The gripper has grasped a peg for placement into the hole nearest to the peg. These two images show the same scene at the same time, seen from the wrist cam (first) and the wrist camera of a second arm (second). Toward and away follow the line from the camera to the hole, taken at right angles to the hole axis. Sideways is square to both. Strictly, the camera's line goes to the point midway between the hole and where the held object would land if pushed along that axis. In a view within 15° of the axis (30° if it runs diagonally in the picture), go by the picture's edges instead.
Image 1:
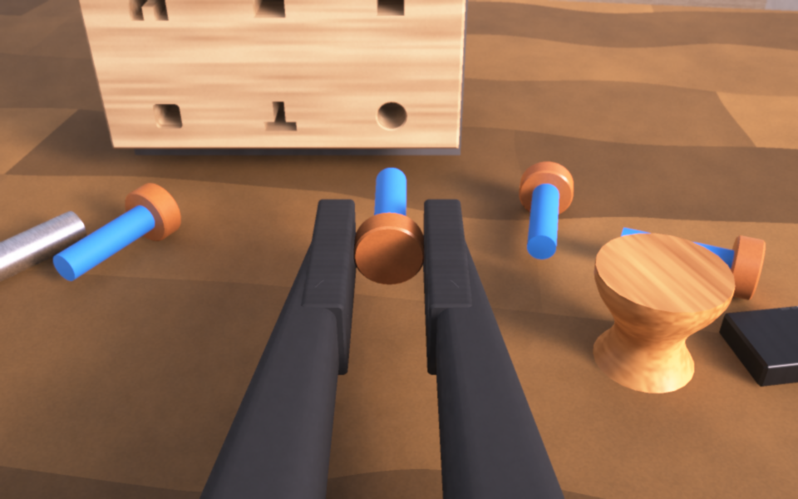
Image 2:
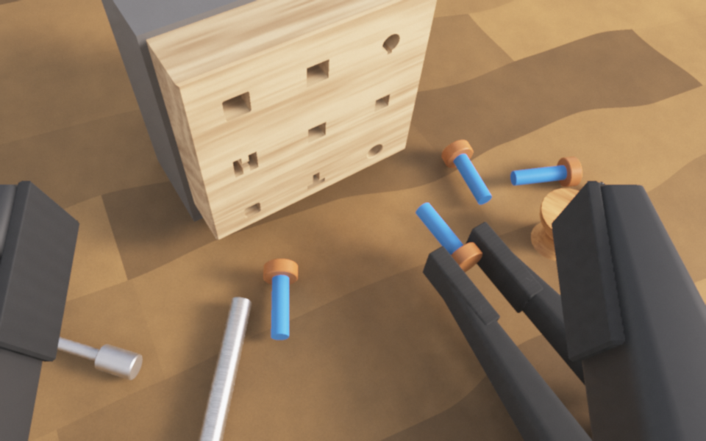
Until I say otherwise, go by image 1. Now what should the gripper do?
It's lined up and straight, so push it straight in.
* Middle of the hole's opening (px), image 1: (391, 116)
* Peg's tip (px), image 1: (391, 181)
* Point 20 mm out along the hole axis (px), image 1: (390, 145)
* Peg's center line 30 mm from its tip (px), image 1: (389, 242)
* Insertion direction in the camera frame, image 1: [0.00, -0.57, 0.82]
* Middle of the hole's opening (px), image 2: (374, 151)
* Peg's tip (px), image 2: (422, 208)
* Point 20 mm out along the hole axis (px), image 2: (397, 178)
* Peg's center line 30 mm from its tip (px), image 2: (460, 254)
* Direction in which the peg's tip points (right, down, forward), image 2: [-0.54, -0.73, 0.42]
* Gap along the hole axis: 41.1 mm
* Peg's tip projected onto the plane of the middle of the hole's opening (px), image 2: (375, 151)
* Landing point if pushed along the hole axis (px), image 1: (392, 116)
